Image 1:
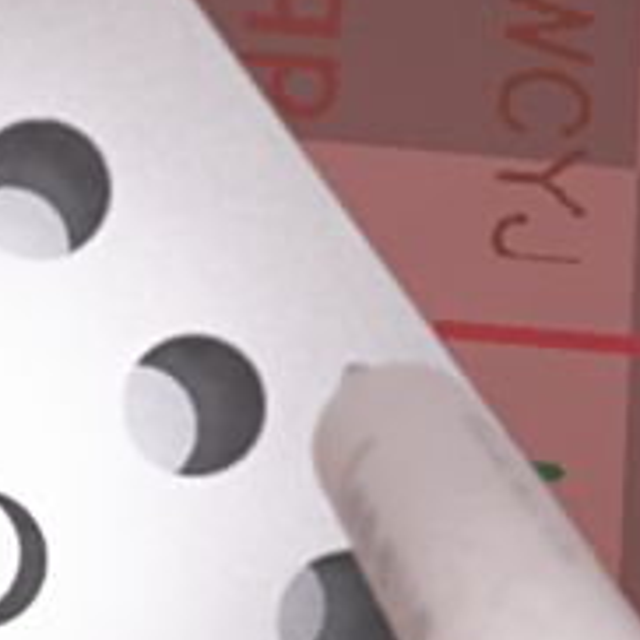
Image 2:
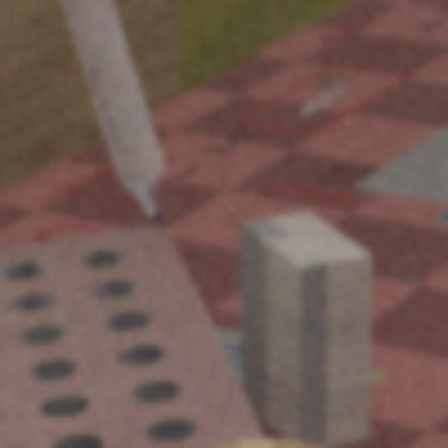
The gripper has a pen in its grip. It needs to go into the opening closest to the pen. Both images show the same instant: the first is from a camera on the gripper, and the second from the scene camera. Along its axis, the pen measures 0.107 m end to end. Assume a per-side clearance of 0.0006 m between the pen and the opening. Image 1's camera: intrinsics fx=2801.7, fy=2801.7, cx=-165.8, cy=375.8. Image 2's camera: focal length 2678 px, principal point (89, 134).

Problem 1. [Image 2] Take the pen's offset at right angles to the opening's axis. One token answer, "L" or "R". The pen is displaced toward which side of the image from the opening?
R
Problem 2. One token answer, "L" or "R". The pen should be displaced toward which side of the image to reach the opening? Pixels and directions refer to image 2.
L
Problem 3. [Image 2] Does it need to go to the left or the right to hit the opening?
left
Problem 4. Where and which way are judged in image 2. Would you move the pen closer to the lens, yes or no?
No
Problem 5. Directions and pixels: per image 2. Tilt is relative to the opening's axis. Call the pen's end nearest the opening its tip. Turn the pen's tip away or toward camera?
toward
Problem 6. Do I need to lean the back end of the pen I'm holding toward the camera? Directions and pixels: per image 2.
No.
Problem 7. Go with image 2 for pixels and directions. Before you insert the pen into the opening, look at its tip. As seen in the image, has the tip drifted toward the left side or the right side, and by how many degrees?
The right side, 9 degrees
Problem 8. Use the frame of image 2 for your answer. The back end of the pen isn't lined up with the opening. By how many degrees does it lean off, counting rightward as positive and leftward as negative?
-9°
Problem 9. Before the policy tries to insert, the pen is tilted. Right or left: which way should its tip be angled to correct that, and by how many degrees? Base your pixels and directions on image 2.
Left, 9 degrees
